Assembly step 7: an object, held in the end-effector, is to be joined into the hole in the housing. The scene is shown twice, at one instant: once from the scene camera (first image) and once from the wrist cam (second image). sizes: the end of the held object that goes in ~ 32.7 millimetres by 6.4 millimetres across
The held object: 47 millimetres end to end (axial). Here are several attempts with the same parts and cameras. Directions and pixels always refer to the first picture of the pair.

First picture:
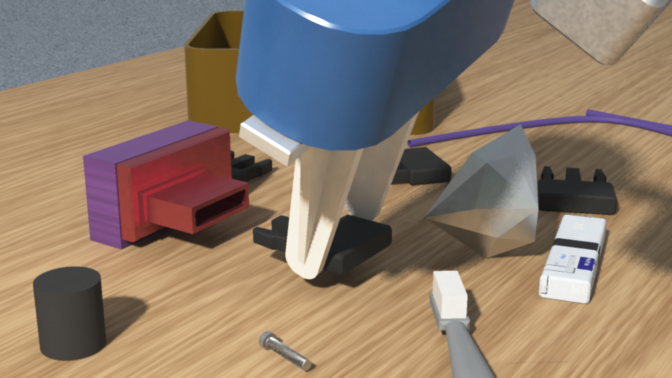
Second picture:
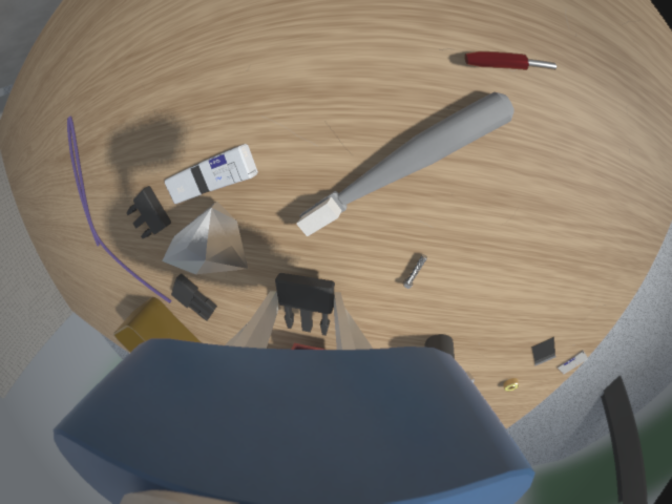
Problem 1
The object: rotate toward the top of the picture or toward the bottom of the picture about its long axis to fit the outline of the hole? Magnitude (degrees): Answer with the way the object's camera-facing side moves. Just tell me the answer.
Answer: up, 2°

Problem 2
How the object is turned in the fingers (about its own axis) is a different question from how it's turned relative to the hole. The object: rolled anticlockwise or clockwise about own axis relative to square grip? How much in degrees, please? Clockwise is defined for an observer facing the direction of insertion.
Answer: clockwise, 13°

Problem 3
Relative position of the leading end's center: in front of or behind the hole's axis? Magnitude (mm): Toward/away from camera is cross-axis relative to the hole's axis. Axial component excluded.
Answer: behind, 5.6 mm

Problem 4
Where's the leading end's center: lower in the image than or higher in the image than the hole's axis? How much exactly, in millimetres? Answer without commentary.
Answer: lower, 1.1 mm

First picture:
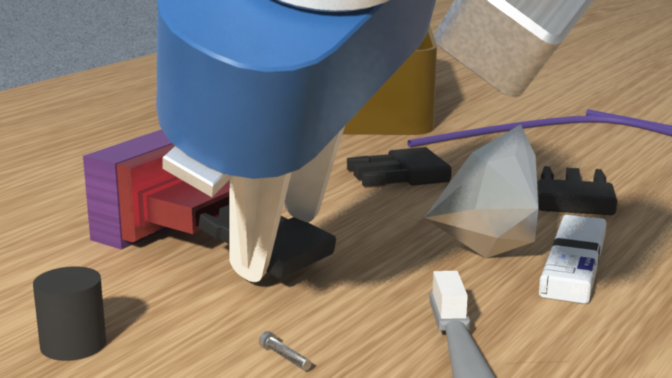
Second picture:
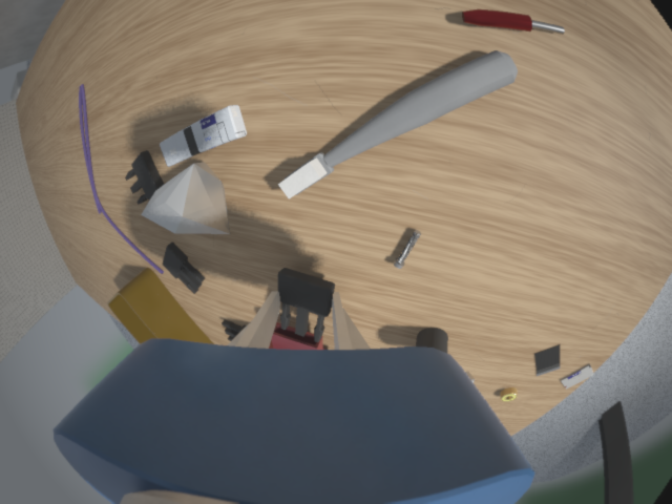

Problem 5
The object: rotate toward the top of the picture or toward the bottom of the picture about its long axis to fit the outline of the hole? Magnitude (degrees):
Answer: down, 2°

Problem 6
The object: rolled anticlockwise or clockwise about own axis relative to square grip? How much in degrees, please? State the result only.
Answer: clockwise, 22°

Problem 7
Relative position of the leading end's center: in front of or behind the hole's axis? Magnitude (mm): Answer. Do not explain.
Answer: in front, 4.3 mm

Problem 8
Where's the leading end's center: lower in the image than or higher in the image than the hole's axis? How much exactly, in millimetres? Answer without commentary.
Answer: lower, 1.9 mm

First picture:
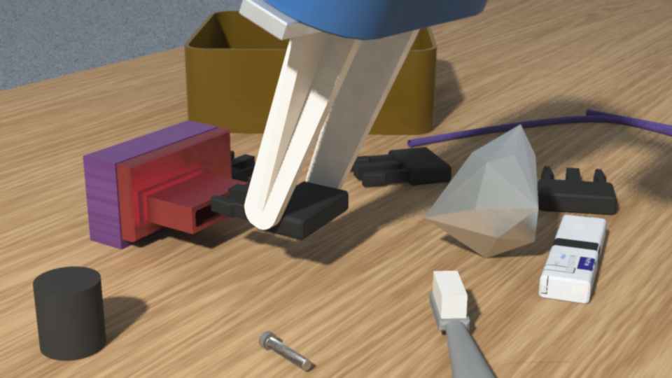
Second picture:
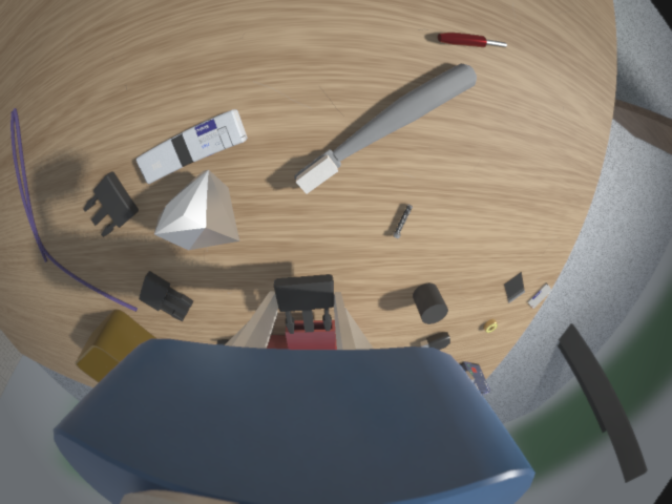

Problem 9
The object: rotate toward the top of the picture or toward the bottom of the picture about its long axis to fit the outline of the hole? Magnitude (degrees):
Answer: up, 2°

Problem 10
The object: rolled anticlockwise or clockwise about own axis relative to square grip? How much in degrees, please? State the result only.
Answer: anticlockwise, 4°

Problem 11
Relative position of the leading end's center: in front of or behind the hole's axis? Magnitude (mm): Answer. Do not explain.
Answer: in front, 3.2 mm

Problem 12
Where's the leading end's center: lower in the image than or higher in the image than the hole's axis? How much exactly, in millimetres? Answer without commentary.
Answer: higher, 7.3 mm
